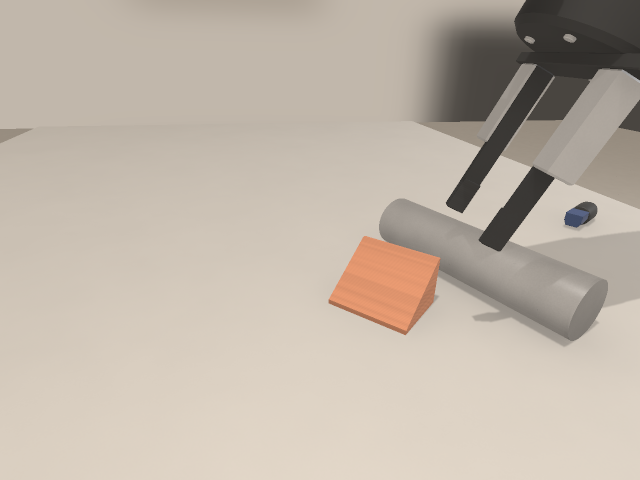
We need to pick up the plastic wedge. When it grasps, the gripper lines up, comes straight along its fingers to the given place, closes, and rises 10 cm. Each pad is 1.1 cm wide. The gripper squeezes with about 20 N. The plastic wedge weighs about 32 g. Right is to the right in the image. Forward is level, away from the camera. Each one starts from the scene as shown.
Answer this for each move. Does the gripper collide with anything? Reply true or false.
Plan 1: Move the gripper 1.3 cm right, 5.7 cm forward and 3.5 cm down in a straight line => true
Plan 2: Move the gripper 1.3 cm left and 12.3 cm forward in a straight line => false
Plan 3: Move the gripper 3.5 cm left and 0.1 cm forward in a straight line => false
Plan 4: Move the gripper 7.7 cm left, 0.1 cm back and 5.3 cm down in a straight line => true
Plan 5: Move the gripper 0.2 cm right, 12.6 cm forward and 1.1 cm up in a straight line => false
